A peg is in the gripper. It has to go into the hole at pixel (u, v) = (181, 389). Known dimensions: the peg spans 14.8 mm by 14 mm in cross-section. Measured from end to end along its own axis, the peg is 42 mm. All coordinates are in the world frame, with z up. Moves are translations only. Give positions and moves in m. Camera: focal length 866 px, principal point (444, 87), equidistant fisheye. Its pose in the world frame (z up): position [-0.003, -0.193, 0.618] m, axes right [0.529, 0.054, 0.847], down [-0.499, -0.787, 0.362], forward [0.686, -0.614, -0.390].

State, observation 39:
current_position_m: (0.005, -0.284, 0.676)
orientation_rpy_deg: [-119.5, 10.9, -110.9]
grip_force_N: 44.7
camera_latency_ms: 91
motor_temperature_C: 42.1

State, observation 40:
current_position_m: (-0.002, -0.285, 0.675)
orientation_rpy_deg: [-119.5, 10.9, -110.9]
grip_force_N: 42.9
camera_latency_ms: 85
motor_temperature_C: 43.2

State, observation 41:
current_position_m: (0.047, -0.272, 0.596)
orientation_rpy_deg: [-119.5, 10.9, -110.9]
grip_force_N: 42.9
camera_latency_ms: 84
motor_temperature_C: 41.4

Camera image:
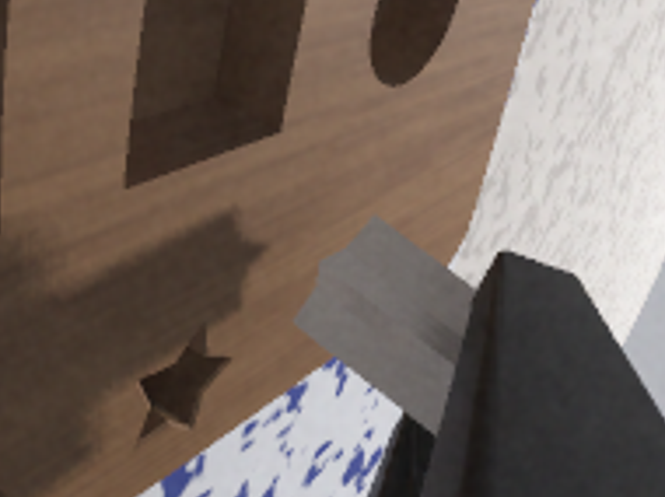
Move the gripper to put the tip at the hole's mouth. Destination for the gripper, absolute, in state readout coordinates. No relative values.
(0.028, -0.279, 0.588)

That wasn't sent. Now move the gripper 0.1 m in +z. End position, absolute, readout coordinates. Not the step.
(0.047, -0.272, 0.696)
